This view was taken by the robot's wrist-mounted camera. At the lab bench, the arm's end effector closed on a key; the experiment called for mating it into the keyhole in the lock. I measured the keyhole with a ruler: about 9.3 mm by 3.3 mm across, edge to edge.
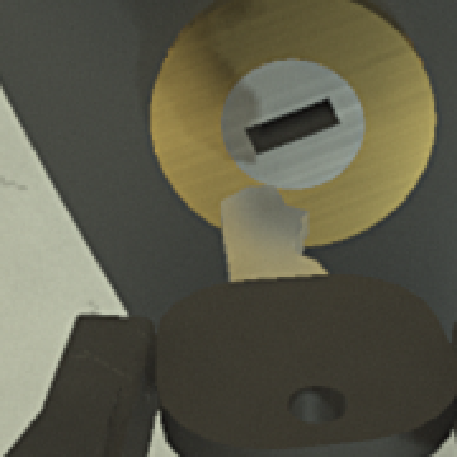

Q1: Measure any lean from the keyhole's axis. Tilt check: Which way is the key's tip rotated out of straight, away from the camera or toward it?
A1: The tip is rotated 2° away from the camera.
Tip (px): [262, 197]
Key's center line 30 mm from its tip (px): [306, 379]
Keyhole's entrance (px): [292, 126]
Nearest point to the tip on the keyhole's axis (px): [292, 143]
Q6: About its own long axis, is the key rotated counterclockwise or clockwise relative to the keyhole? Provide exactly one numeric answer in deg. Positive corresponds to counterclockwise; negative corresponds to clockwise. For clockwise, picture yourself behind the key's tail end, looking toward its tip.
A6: -23
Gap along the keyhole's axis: 4.0 mm
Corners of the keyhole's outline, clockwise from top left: [244, 128], [328, 96], [341, 124], [257, 155]
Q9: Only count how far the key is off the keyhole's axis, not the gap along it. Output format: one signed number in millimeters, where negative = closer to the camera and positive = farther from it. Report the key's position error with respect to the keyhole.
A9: 6.3
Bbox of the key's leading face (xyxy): [249, 185, 275, 209]
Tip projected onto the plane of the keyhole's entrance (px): [263, 179]
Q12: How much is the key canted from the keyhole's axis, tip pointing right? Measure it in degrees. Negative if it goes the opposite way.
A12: -8
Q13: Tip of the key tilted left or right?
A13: Left
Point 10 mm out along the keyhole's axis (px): [291, 170]
